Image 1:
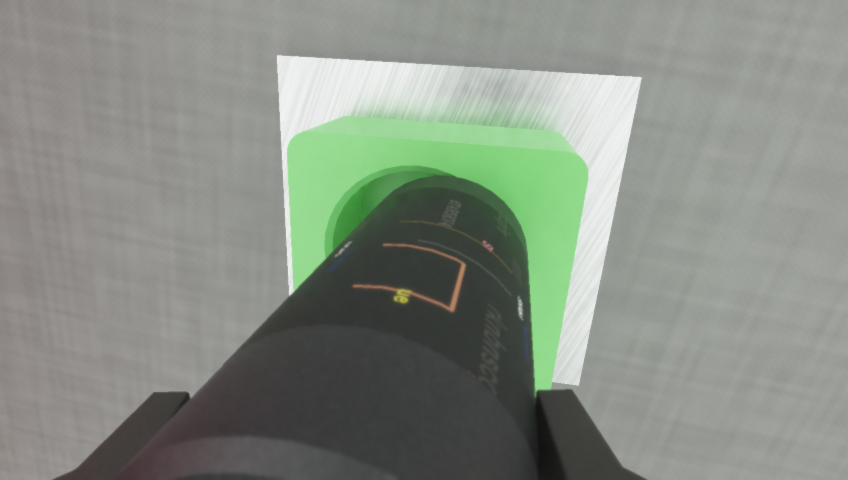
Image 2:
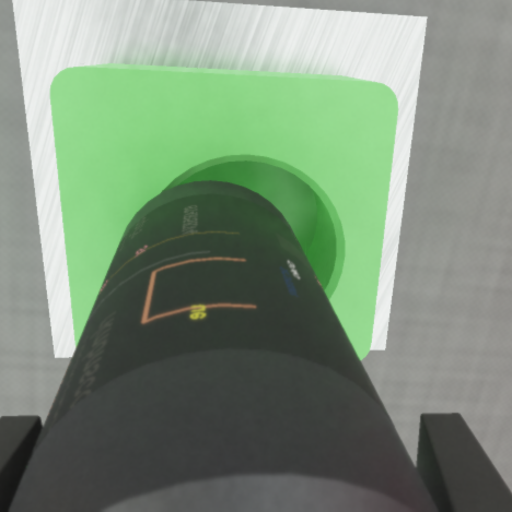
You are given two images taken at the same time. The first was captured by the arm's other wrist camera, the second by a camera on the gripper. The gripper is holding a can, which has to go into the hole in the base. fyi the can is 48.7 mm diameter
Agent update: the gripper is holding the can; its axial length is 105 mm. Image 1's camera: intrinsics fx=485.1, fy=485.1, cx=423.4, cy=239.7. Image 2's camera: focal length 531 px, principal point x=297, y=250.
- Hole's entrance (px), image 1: x=413, y=257
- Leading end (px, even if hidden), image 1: x=444, y=254
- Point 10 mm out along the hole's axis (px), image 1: x=408, y=270
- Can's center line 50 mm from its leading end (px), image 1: x=410, y=345
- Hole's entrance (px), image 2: x=244, y=256
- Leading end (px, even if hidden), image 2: x=210, y=266
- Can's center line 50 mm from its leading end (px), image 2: x=216, y=366
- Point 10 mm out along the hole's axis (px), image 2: x=246, y=270
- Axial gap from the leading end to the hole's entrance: 1.0 mm
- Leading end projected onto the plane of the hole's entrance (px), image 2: x=210, y=264
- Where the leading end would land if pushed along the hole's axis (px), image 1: x=444, y=253
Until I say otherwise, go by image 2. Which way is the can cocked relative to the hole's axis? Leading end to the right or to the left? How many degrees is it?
Left, 2 degrees
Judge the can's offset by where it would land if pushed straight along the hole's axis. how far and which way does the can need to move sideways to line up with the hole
9.3 mm right
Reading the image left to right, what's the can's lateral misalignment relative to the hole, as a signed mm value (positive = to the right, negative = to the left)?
-9.3 mm
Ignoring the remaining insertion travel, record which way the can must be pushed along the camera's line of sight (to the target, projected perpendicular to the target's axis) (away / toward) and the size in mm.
Toward, 2.1 mm
